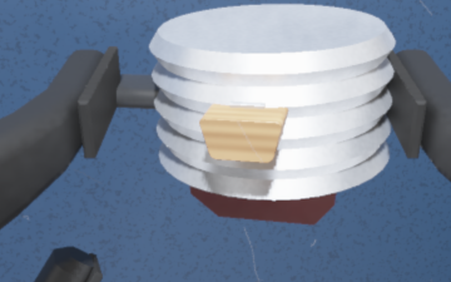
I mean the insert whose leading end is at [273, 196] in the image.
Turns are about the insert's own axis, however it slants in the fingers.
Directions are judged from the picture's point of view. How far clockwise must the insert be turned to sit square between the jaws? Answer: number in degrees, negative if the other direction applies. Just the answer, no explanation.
-13
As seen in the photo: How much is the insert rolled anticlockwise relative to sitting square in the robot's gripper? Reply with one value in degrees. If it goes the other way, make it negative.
-13
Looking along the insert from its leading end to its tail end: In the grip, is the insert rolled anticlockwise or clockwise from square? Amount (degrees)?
Anticlockwise, 13°
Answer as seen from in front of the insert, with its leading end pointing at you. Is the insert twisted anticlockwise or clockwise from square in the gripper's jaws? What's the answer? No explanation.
Anticlockwise
